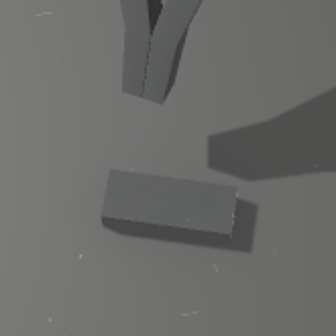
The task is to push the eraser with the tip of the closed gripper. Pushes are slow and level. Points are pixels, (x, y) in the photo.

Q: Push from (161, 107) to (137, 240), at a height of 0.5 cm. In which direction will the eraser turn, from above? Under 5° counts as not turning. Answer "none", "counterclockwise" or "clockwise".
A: counterclockwise

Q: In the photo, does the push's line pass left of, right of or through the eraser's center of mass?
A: Left of it

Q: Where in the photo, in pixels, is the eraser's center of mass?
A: (169, 206)

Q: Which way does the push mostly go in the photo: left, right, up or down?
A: down
